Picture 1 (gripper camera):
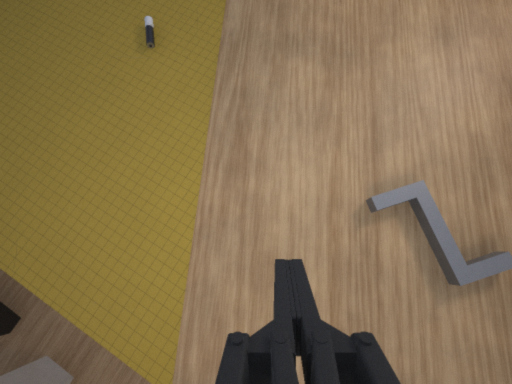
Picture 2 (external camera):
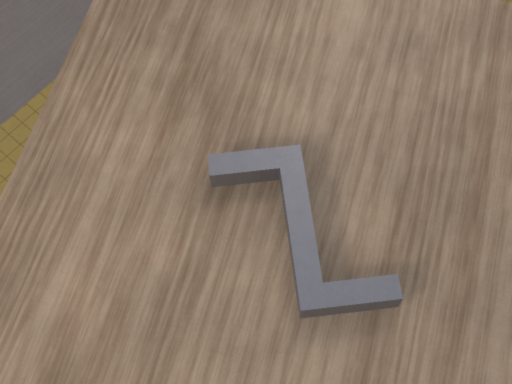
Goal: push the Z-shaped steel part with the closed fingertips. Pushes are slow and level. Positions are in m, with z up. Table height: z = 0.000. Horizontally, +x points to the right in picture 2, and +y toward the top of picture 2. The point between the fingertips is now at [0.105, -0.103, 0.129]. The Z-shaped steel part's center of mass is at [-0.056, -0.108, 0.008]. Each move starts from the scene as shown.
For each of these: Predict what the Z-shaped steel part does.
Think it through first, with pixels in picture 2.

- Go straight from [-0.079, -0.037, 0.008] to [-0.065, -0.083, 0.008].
Center of mass: [300, 228]
Path: [262, 126] to [284, 190]
Looking along the push, its line passes 0.001 m right of the center of mass.
That leaves almost no lever to turn it.
Answer: It slides along with almost no turn.

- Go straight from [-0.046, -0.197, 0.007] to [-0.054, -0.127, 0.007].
Center of mass: [300, 228]
Path: [323, 382] to [304, 260]
The line of the push goes through the center of mass.
That leaves almost no lever to turn it.
Answer: It slides along with almost no turn.

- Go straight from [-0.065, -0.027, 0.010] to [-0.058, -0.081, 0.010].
Center of mass: [300, 228]
Path: [284, 110] to [295, 187]
Looking along the push, its line passes 0.001 m left of the center of mass.
That leaves almost no lever to turn it.
Answer: It slides along with almost no turn.

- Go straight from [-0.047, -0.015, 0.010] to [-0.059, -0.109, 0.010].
Center of mass: [300, 228]
Path: [311, 92] to [295, 229]
Looking along the push, its line passes 0.003 m right of the center of mass.
The fingertip meets that side 39° from head-on, so it slides along it, and the force ends up right of the center of mass.
That turns it counterclockwise.
Answer: It slides, and turns counterclockwise by about 10° (seen from above).
